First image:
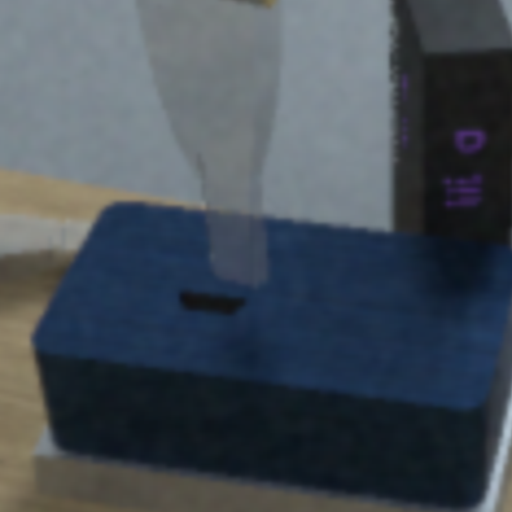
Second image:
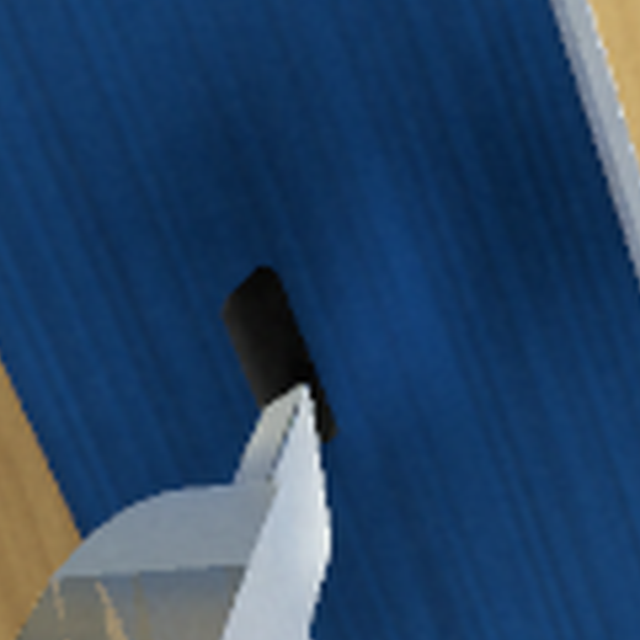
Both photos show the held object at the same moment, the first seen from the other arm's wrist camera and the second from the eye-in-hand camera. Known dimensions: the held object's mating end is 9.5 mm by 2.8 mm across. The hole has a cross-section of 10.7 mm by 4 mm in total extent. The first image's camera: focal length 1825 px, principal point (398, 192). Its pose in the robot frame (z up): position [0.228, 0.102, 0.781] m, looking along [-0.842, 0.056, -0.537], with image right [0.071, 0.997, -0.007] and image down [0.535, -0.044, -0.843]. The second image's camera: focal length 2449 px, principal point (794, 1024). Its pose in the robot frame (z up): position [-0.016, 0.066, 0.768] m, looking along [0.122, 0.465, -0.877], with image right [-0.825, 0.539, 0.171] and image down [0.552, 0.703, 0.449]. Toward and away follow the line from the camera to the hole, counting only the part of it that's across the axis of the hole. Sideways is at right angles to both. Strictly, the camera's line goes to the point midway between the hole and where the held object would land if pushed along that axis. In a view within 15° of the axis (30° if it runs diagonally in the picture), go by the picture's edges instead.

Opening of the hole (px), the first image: (211, 303)
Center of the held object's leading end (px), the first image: (237, 275)
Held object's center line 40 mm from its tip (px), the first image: (213, 47)
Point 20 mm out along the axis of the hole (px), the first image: (198, 198)
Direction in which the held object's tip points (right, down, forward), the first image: [0.03, 0.79, 0.61]
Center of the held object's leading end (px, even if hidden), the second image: (296, 467)
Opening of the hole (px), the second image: (276, 361)
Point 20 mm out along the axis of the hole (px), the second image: (235, 455)
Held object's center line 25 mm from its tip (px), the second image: (246, 612)
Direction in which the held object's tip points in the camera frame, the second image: [-0.08, -0.48, 0.87]
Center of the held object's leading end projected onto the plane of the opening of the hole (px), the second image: (306, 438)
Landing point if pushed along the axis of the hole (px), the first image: (241, 307)

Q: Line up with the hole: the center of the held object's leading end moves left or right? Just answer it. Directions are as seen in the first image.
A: Left

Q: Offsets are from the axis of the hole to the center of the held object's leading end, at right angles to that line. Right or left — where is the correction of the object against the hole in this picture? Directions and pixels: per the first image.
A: Left

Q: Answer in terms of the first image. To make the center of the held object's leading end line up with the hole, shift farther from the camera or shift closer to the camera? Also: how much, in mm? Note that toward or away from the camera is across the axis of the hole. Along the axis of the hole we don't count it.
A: Farther, 1.7 mm

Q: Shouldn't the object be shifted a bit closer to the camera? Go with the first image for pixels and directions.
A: No

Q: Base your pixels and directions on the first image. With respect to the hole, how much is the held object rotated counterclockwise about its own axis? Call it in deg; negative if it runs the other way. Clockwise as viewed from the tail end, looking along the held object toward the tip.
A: -13

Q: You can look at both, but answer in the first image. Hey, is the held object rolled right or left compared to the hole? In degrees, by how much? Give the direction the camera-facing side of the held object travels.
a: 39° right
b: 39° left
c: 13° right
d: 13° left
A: d

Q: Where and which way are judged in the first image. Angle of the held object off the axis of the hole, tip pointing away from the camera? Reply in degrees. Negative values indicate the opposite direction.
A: 0

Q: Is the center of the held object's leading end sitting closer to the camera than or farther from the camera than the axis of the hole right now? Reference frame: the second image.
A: Farther

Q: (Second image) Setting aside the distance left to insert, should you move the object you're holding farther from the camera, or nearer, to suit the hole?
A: Nearer

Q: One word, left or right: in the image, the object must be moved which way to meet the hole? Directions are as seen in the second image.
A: left
